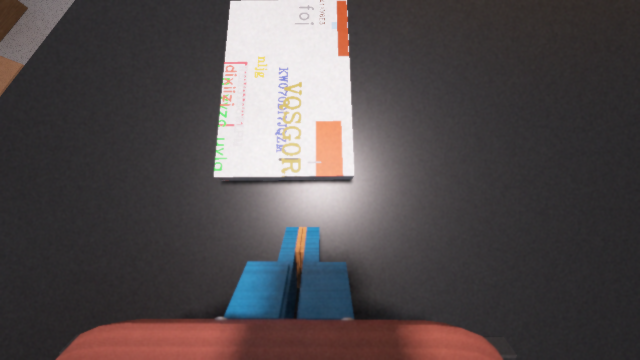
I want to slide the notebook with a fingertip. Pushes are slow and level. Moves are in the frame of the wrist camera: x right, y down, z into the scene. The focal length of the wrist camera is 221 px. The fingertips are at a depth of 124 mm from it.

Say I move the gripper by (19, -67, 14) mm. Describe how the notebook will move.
It slides, and turns counterclockwise by about 15° (seen from above).

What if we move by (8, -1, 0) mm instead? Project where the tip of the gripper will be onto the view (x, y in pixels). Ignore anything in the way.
(317, 242)
